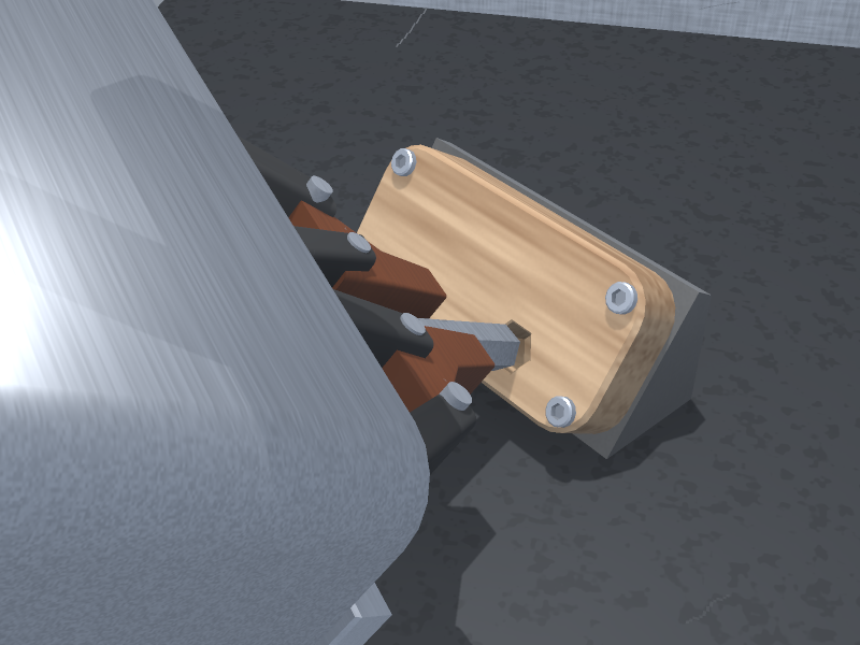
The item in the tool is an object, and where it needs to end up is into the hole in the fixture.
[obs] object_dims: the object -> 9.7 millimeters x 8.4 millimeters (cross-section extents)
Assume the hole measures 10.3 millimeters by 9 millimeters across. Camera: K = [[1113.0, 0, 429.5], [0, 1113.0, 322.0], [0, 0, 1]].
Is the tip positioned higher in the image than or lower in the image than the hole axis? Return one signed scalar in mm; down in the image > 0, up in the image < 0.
0
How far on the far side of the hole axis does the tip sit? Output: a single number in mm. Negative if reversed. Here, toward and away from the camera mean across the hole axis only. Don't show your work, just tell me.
1
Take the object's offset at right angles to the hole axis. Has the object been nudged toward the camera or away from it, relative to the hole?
Away from it
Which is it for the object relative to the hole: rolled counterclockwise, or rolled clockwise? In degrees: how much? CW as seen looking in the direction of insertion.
clockwise, 16 degrees
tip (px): [500, 347]
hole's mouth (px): [510, 347]
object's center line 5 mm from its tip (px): [487, 347]
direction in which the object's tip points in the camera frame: [0.57, 0.04, 0.82]
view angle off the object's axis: 31 degrees
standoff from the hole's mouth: 2 mm
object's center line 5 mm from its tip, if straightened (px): [485, 345]
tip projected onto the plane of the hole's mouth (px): [505, 348]
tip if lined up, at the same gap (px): [505, 346]
